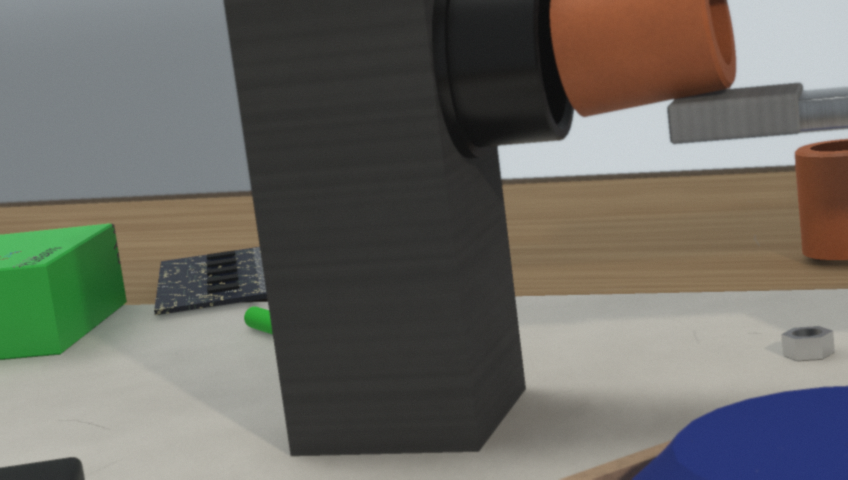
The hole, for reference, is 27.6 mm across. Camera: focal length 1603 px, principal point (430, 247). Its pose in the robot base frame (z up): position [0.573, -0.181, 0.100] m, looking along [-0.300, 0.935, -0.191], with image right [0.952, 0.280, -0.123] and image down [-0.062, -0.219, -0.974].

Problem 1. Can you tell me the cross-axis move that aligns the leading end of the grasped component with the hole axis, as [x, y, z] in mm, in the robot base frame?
[0.0, 0.4, 0.0]
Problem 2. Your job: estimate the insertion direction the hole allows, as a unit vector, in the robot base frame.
[-1.00, 0.00, 0.00]
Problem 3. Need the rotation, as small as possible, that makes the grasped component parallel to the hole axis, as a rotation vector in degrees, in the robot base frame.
[0, 7, 3]
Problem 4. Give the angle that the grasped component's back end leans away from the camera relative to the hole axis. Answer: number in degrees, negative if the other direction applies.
-3
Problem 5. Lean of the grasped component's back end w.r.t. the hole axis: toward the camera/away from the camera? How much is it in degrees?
Toward, 3°
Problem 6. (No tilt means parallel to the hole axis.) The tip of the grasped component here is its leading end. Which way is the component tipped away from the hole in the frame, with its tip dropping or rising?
dropping
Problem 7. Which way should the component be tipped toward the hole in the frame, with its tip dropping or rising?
rising
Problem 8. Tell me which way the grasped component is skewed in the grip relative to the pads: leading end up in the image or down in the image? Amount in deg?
Down, 7°
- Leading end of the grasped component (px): (572, 51)
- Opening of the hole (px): (556, 53)
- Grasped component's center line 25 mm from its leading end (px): (698, 24)
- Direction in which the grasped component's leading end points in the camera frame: [-0.92, 0.16, 0.37]
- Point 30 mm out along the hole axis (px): (710, 37)
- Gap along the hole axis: 3.3 mm
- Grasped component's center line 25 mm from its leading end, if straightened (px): (701, 38)
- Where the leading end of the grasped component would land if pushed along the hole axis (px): (556, 53)
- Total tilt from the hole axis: 7°
